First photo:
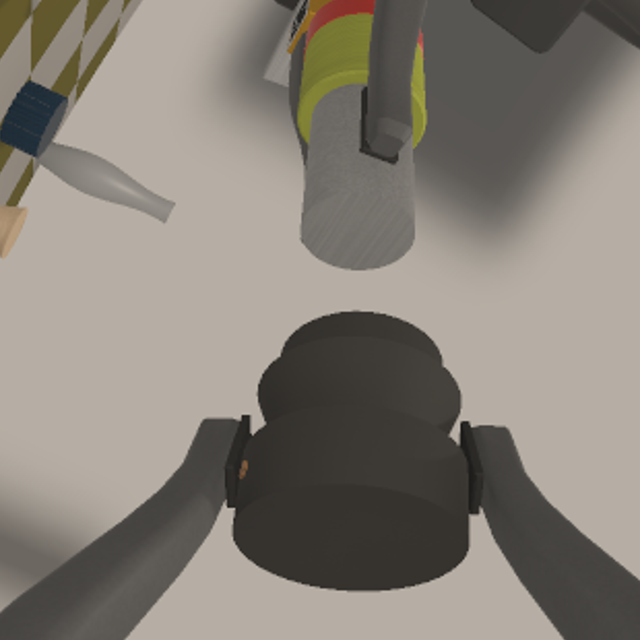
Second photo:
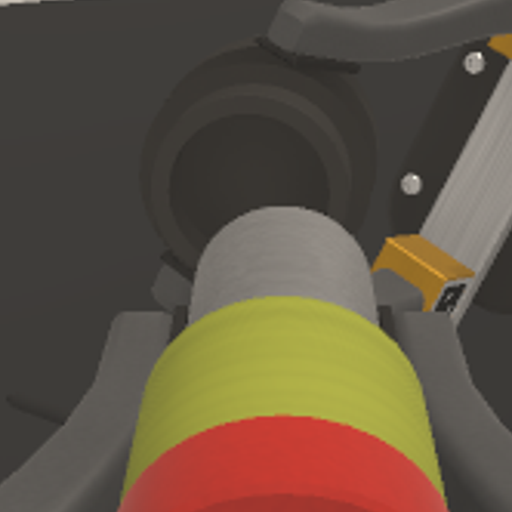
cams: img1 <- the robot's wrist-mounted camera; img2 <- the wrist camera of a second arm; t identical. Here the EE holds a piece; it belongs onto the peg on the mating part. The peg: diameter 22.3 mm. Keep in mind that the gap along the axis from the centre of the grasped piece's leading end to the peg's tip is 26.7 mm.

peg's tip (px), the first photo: (357, 233)
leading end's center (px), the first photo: (361, 365)
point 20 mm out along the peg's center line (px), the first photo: (355, 315)
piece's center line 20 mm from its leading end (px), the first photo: (355, 458)
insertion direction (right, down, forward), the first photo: [0.02, -0.88, 0.47]
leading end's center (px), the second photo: (248, 193)
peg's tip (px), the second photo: (283, 289)
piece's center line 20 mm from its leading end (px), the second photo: (262, 162)
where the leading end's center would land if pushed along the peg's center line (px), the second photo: (242, 261)
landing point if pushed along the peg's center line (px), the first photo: (364, 254)
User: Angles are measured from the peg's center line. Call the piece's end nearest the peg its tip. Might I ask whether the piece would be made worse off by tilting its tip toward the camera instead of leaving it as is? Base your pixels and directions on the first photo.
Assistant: No
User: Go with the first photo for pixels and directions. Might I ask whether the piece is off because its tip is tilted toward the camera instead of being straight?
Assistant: No
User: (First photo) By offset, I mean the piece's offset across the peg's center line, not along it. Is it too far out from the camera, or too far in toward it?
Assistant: Too far out from the camera, 6.2 mm.
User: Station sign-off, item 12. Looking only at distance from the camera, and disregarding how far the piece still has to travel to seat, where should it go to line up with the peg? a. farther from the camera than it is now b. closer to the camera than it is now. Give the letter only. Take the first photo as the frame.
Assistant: b
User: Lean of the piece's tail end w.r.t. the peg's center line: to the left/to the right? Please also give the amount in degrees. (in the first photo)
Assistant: 2 degrees left
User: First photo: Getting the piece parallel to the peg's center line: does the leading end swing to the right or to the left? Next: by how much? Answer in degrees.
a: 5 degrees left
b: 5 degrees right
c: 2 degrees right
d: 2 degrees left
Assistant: d
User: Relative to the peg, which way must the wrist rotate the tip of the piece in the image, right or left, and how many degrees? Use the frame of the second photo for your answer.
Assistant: Right, 5 degrees
